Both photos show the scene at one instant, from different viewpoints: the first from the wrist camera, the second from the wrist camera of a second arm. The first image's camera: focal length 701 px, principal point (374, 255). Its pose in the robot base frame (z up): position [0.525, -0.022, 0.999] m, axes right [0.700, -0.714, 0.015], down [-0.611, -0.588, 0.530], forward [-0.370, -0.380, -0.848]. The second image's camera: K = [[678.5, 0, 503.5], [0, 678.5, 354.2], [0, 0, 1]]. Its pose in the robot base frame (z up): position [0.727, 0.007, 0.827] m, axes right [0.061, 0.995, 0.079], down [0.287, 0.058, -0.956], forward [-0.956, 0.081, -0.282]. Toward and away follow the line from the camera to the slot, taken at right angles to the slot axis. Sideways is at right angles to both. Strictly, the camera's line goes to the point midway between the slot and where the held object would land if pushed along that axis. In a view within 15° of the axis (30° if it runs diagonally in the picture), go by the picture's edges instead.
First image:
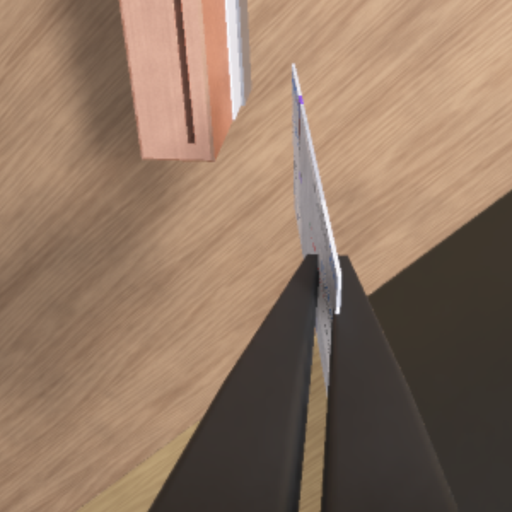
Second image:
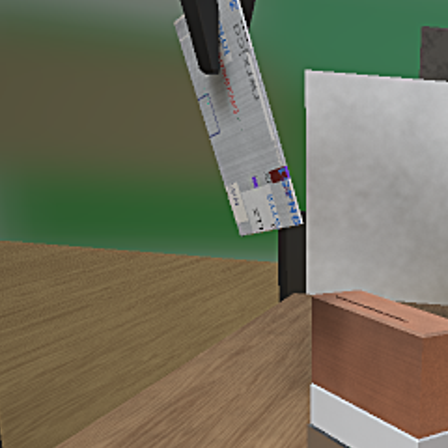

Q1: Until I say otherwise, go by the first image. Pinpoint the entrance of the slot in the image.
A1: (183, 69)
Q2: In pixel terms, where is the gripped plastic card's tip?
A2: (294, 140)
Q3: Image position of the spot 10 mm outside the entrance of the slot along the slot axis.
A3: (177, 78)
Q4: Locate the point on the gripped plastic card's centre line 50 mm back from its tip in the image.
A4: (315, 249)
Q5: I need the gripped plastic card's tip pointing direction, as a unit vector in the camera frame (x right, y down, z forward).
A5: [-0.19, -0.70, 0.69]
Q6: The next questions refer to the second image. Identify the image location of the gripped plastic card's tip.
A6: (269, 230)
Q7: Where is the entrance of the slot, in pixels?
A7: (369, 307)
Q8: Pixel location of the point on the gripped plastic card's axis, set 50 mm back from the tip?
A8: (230, 101)
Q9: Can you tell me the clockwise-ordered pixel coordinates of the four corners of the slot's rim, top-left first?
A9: (332, 295), (337, 295), (410, 321), (405, 321)
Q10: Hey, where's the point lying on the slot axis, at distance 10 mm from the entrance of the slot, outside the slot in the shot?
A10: (369, 285)
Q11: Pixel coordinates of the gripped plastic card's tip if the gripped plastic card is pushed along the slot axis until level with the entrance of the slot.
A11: (271, 312)
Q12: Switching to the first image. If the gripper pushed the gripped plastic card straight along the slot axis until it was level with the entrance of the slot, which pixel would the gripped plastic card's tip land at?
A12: (302, 103)
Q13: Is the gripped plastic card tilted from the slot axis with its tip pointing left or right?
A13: Left
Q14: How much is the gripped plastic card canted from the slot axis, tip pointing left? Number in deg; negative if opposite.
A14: 15
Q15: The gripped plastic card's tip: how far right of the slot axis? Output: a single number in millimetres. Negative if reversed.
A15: 41.6
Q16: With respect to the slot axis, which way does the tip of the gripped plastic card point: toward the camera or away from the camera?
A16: Toward
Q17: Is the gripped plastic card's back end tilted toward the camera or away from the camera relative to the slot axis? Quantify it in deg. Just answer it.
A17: Away, 7°
